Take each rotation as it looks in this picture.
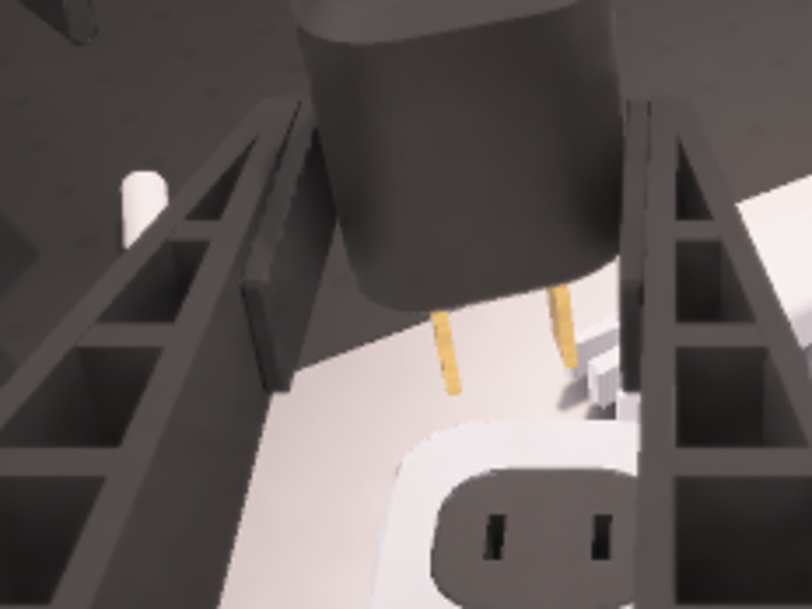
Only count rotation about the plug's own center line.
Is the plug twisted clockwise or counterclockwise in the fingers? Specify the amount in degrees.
16° counterclockwise
